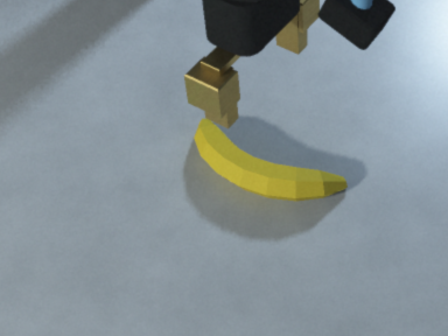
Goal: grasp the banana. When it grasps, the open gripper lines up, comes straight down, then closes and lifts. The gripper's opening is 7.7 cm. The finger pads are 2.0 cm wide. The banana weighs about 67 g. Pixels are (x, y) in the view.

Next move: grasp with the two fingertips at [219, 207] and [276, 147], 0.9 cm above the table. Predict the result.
It's held firmly, and lifts cleanly.
